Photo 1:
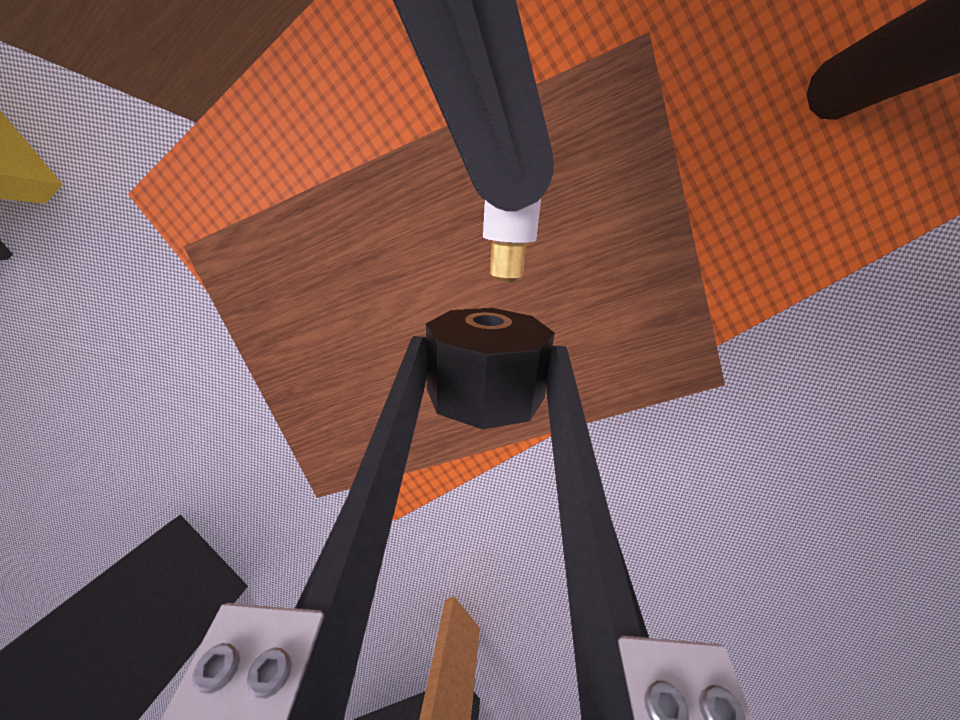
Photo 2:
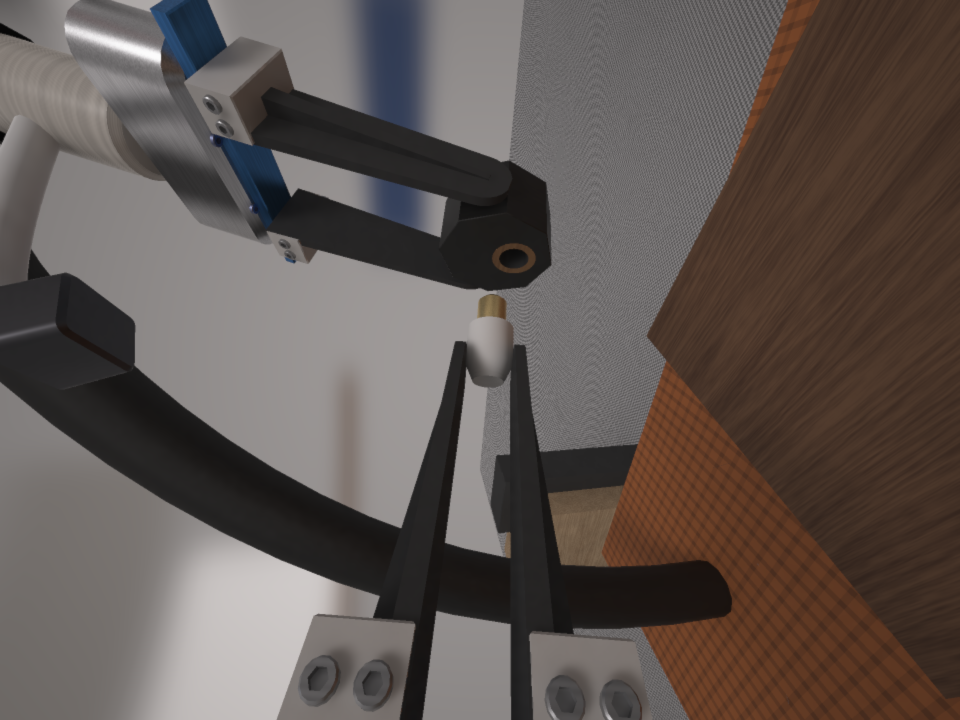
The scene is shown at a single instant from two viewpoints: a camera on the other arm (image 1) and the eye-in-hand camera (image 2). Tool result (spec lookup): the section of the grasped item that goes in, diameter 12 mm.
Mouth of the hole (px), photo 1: (488, 320)
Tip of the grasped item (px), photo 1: (506, 279)
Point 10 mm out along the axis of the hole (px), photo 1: (490, 296)
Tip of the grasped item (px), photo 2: (492, 300)
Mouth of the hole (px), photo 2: (513, 259)
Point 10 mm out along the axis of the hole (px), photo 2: (513, 277)
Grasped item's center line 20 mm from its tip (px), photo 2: (490, 341)
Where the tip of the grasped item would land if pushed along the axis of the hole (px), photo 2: (494, 264)
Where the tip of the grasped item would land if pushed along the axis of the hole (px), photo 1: (501, 327)
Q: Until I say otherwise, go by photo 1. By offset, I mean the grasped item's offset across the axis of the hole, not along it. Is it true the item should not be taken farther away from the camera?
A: No
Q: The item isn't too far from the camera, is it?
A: No, it isn't.
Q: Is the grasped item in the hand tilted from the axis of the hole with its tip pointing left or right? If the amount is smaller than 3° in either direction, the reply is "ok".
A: ok
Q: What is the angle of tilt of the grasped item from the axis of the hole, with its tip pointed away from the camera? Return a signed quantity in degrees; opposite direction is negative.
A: 0
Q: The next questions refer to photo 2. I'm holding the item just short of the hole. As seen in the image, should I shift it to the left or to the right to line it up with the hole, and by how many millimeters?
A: To the right, 8.1 mm
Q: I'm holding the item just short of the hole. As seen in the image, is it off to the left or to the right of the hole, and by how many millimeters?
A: To the left, 8.1 mm
